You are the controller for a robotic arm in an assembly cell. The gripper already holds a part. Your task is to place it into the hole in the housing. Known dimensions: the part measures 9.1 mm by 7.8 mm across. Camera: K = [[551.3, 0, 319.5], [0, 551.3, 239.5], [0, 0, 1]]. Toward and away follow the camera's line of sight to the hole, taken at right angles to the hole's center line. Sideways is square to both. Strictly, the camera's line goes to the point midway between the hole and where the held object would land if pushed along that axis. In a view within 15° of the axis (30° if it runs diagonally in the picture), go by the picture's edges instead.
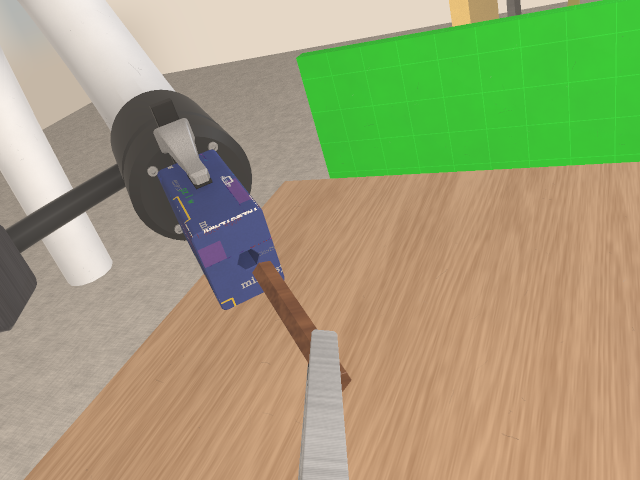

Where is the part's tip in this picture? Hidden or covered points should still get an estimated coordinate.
(263, 270)
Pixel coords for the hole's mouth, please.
(248, 259)
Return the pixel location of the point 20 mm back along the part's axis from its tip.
(285, 303)
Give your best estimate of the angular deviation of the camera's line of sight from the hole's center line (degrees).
37
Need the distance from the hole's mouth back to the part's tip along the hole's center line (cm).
2.00
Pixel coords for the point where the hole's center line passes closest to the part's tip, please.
(266, 287)
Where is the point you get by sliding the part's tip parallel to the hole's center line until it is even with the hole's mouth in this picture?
(245, 243)
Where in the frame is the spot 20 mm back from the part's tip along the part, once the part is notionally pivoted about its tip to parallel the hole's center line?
(284, 301)
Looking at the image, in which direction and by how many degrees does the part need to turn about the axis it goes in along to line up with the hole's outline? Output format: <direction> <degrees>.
counterclockwise 19
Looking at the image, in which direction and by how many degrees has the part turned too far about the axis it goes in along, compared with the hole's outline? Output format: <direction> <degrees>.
clockwise 19
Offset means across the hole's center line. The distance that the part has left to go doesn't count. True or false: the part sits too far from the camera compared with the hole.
False
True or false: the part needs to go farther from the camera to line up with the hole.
True
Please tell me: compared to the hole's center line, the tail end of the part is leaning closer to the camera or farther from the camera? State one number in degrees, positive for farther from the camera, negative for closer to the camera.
2
